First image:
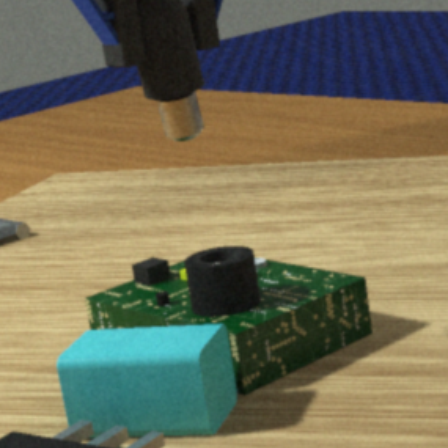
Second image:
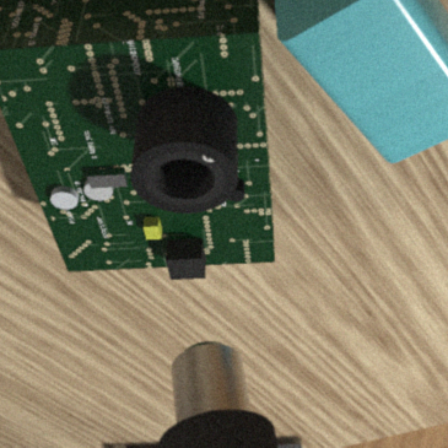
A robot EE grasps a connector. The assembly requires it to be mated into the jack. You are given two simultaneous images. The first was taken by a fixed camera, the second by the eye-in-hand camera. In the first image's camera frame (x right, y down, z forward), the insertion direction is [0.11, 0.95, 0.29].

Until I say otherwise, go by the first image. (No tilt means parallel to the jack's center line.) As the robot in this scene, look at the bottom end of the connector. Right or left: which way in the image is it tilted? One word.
right
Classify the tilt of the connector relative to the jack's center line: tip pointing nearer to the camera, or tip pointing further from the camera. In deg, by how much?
8° further
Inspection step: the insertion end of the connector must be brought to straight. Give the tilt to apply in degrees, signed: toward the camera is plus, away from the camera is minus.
8°
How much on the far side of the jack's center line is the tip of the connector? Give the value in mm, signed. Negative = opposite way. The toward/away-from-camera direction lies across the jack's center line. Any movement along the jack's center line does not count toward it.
-3.3
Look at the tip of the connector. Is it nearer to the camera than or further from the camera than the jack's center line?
nearer
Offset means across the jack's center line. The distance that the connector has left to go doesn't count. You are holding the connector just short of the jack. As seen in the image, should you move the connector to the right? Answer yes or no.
Yes
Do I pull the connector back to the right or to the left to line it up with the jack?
right
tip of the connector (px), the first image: (186,136)
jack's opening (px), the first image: (218,256)
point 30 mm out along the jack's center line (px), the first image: (202,156)
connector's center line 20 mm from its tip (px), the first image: (169,68)
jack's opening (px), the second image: (184,179)
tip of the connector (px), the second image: (205,355)
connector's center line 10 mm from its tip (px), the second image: (213,414)
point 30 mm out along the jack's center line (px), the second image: (176,318)
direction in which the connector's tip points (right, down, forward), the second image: [-0.14, -0.67, 0.73]
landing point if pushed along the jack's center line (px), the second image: (210,177)
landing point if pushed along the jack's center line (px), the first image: (206,261)
